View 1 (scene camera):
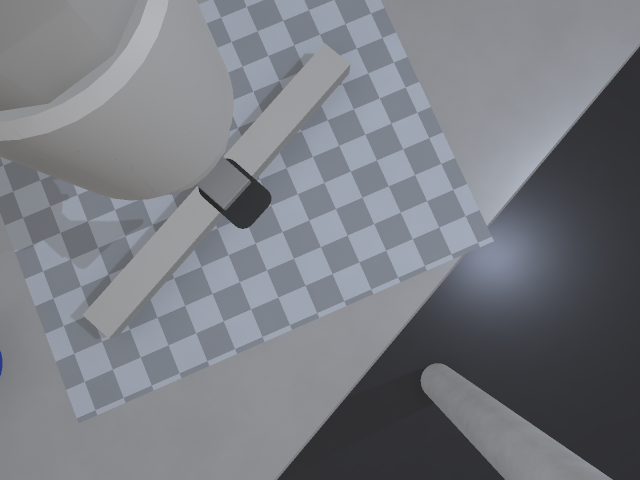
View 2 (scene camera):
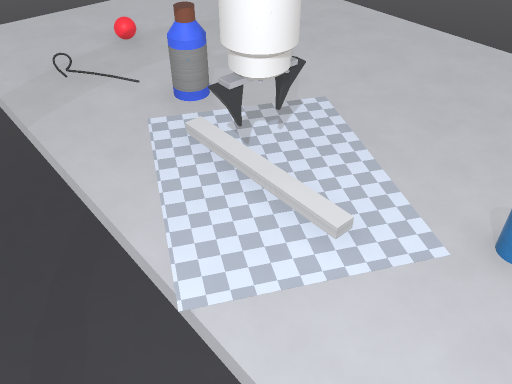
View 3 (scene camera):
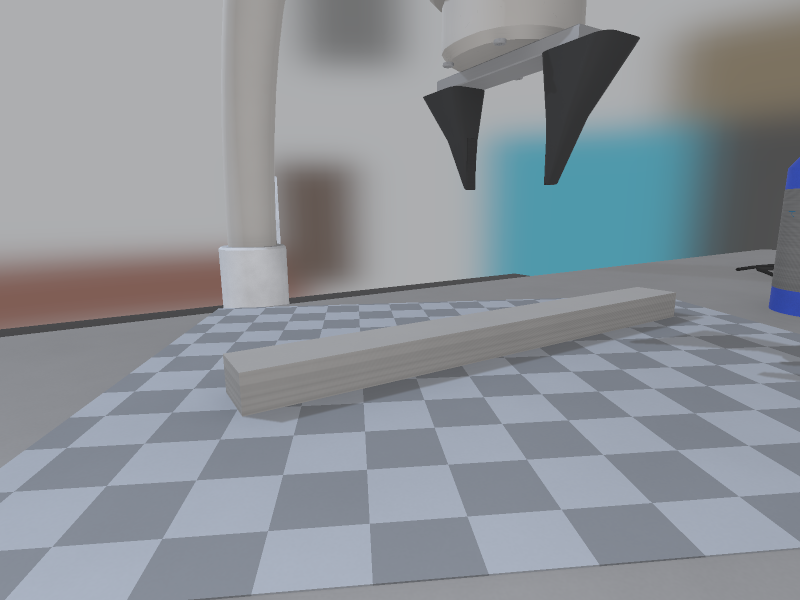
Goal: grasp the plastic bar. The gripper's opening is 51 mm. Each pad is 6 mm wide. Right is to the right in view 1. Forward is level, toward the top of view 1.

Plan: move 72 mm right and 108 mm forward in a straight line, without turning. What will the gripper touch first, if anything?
Nothing
